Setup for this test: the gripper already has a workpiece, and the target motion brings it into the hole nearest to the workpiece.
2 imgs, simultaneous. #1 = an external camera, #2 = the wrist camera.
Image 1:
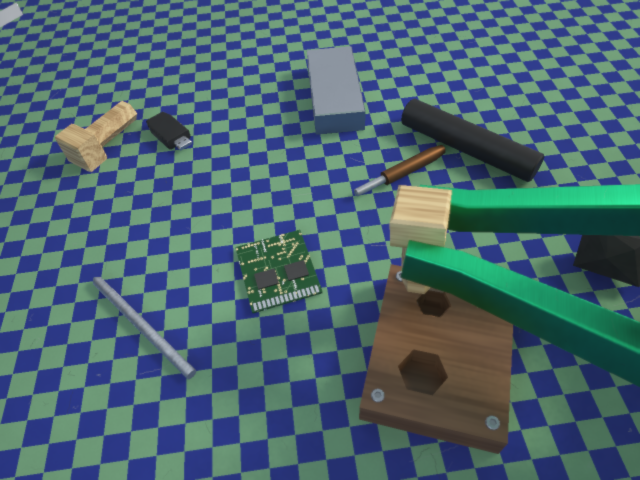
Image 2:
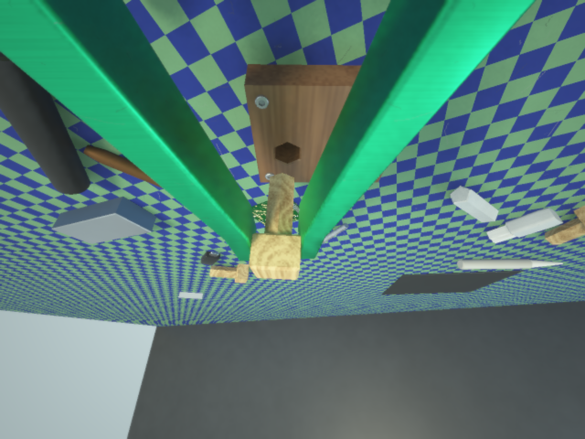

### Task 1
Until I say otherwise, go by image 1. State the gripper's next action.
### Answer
Tilt the workpiece's back end 5° to the right and 3° nearer to the camera, pivoting on its tip. Move the workpiece 7.6 mm to the right and 1.9 mm nearer to the camera. Then slide it straight in.
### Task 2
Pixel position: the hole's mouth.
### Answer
(433, 302)
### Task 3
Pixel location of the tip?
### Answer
(417, 281)
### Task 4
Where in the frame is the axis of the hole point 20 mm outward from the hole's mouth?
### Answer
(440, 275)
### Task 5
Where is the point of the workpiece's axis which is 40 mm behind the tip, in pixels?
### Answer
(421, 211)
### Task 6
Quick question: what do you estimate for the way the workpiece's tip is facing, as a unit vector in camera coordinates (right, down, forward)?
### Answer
[0.12, 0.65, 0.75]
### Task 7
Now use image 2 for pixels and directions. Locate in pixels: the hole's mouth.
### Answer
(287, 154)
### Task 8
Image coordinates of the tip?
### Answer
(282, 180)
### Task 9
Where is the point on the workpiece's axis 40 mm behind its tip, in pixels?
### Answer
(276, 265)
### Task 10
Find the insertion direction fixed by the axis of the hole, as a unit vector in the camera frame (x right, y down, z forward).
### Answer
[-0.01, -0.86, 0.50]
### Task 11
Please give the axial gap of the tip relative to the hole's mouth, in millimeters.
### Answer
9.2 mm
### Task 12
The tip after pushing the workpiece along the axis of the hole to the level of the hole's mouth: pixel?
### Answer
(282, 165)
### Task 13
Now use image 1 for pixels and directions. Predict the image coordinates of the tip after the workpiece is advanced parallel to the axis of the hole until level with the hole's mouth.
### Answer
(415, 294)
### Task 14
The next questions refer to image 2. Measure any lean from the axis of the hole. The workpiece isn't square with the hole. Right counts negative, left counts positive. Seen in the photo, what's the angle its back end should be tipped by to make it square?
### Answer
-3°
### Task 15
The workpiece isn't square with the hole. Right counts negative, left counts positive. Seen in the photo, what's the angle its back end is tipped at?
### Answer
3°
